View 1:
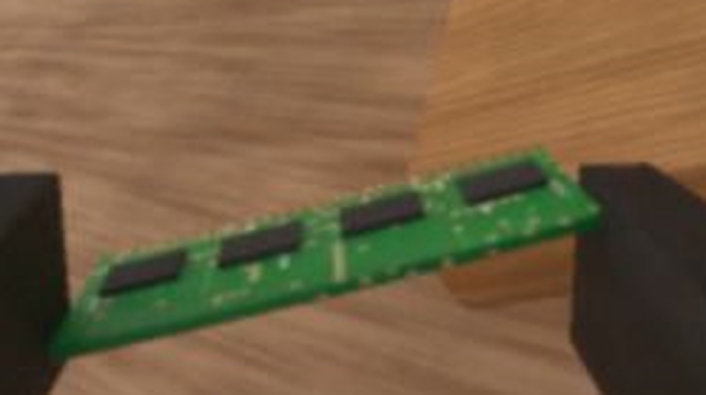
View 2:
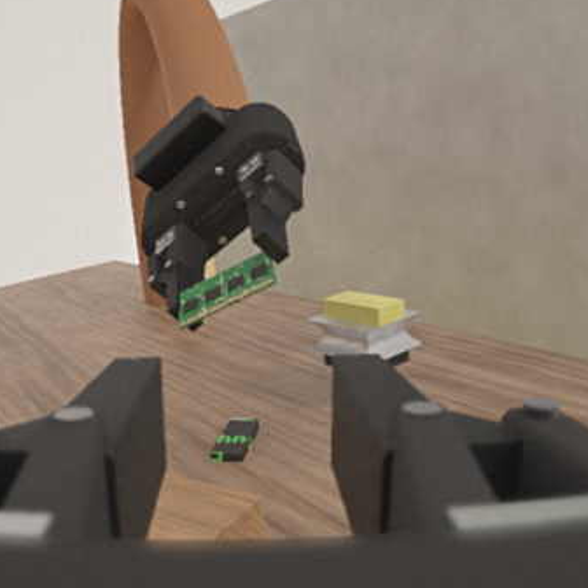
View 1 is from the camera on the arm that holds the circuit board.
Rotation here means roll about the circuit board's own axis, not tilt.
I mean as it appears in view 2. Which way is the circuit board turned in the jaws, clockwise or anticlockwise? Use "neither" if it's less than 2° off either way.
Clockwise
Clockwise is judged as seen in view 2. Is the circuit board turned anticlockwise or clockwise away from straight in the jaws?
Clockwise
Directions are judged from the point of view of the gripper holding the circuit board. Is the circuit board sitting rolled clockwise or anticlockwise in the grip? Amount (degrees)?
Anticlockwise, 14°
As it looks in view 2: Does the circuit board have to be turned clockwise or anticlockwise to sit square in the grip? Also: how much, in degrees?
Anticlockwise, 14°
